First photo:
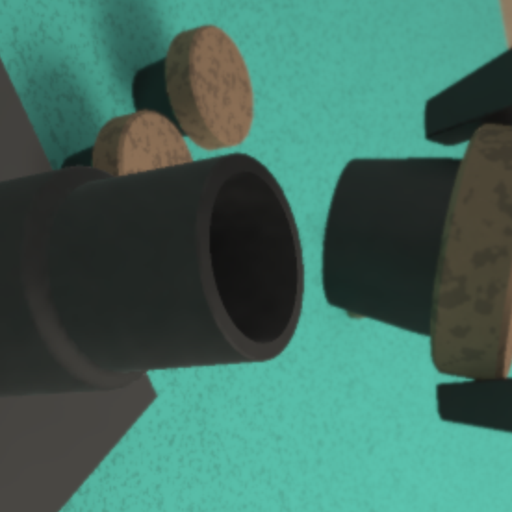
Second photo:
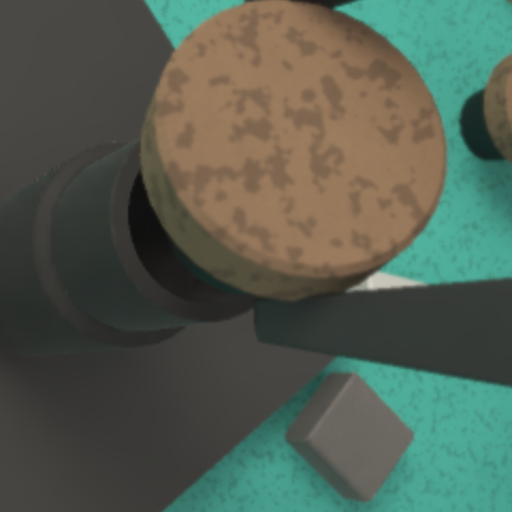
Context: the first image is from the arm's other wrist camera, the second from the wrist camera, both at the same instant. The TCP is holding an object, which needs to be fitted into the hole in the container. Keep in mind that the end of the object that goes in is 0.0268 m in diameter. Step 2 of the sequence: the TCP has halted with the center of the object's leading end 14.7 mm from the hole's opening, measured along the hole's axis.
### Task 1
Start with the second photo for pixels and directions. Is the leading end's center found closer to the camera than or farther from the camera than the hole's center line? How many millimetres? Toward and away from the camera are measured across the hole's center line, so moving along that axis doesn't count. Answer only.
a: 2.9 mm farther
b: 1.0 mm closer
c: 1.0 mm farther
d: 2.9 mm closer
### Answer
d
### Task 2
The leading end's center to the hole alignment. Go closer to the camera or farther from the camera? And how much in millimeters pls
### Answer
Farther, 2.9 mm
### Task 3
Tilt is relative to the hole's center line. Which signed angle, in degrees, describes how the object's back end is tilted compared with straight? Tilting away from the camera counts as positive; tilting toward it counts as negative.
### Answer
-7°
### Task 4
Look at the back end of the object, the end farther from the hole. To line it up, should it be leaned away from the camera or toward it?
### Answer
Away
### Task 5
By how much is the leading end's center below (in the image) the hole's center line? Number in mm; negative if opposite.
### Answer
1.7
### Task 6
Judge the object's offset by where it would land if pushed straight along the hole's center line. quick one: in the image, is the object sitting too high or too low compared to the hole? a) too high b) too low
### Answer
b
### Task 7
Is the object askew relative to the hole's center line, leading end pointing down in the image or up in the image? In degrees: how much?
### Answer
Down, 17°
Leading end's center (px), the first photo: (345, 233)
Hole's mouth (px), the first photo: (257, 258)
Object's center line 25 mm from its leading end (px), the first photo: (504, 258)
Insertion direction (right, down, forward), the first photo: [-0.89, 0.04, 0.45]
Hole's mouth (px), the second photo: (206, 219)
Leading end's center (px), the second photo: (238, 220)
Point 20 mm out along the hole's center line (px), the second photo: (270, 198)
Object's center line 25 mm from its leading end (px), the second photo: (296, 142)
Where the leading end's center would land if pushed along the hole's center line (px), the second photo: (193, 234)
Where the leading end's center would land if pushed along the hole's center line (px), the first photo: (263, 245)
